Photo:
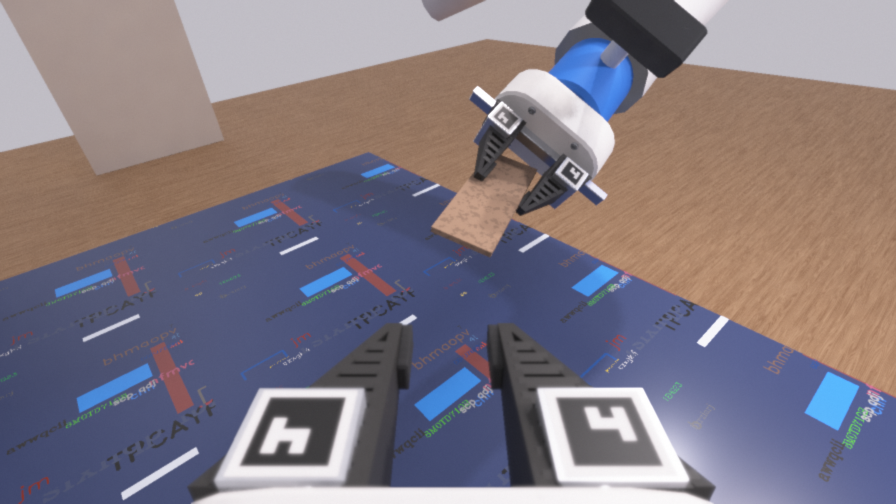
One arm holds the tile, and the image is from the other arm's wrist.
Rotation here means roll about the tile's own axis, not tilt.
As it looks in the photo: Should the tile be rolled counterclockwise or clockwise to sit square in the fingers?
clockwise

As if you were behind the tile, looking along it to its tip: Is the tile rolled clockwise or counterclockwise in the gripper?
clockwise

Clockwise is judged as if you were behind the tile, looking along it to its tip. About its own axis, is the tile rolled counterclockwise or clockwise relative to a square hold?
clockwise
